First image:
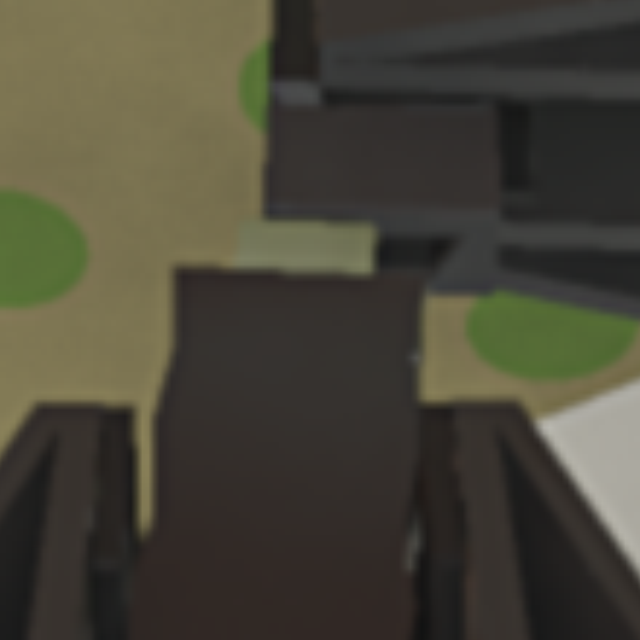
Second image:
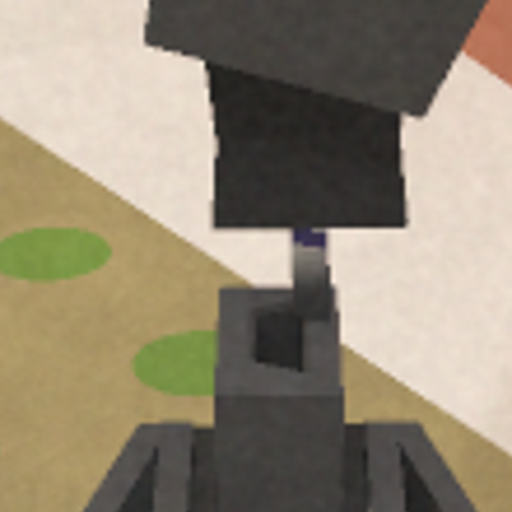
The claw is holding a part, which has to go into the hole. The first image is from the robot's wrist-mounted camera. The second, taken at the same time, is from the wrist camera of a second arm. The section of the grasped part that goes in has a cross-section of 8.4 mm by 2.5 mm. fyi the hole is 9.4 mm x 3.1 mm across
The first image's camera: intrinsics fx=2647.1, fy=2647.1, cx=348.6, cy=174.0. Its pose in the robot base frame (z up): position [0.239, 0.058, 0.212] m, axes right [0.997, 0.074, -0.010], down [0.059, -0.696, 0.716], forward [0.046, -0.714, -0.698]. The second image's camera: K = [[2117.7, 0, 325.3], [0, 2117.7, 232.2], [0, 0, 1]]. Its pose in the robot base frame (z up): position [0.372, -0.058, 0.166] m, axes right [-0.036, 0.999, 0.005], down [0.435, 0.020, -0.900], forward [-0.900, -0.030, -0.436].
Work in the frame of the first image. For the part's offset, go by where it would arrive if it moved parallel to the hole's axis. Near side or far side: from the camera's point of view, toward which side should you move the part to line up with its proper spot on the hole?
Far side
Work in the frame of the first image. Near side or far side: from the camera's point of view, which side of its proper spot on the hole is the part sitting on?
Near side
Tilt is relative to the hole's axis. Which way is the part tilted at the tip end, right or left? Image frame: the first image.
Right
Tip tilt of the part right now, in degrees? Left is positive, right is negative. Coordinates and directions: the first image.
-2°
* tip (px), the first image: (307, 234)
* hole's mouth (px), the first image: (379, 256)
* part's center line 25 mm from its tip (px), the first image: (280, 565)
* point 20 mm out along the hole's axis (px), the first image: (378, 510)
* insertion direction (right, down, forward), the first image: [0.01, -0.72, 0.70]
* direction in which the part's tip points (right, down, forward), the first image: [0.05, -0.73, 0.68]
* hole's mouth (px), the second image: (278, 333)
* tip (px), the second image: (310, 298)
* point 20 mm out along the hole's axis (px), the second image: (277, 51)
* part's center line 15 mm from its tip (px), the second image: (306, 90)
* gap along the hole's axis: 0.3 mm
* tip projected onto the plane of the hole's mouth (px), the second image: (310, 301)
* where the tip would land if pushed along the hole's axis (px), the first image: (307, 230)
